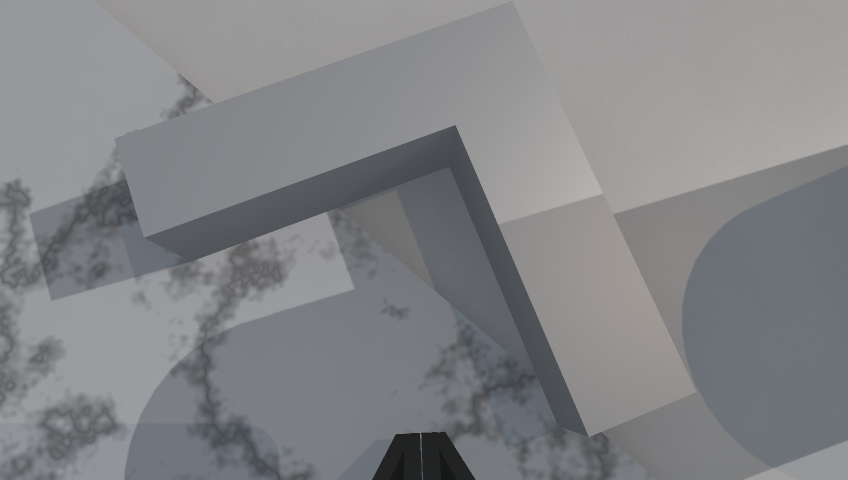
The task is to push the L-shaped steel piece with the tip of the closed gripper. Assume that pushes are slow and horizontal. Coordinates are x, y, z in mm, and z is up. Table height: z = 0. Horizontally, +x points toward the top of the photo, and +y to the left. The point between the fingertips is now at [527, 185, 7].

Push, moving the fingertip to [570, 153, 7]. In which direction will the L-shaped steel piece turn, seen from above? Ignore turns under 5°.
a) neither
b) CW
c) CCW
c
